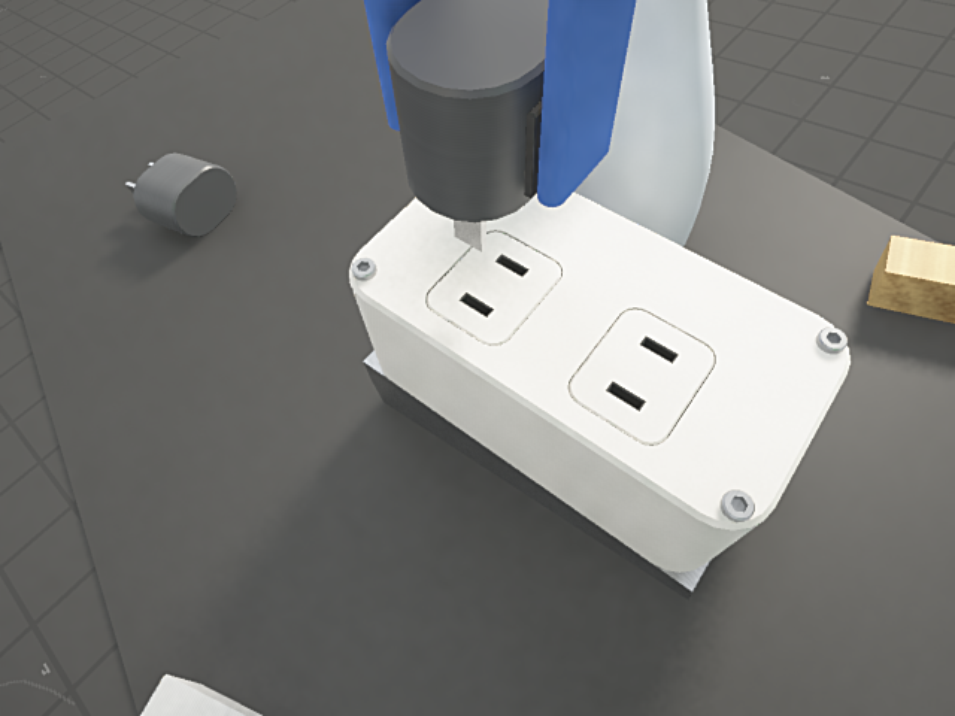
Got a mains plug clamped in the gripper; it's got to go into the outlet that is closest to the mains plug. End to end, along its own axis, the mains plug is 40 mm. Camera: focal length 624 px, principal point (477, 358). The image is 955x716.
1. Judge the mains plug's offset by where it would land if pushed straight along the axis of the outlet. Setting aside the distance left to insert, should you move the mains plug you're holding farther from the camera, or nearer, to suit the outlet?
Nearer

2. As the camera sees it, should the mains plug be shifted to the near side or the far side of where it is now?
the near side

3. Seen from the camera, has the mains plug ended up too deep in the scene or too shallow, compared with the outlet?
Too deep
